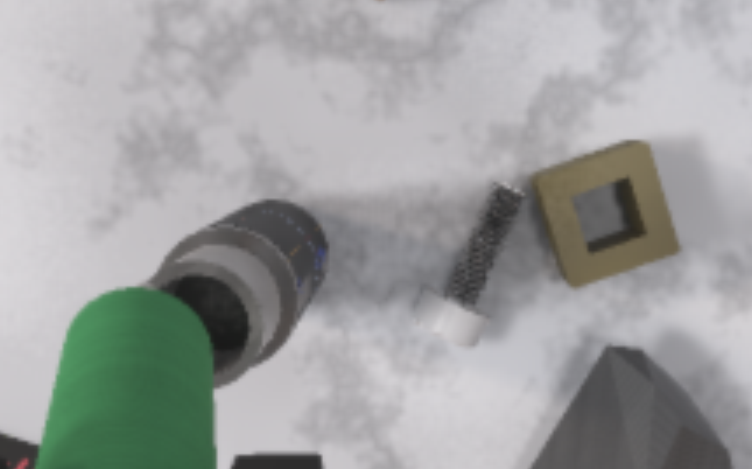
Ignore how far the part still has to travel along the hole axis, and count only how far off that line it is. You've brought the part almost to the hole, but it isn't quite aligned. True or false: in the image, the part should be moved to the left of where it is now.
False
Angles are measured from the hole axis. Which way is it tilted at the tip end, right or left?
left
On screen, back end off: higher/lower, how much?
Lower, 11.7°
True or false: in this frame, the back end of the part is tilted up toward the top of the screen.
False
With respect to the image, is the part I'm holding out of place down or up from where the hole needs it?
up
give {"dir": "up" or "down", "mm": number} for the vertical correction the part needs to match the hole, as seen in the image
{"dir": "down", "mm": 6.5}
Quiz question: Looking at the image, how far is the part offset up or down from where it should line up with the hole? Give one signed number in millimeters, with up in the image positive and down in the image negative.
+6.5 mm
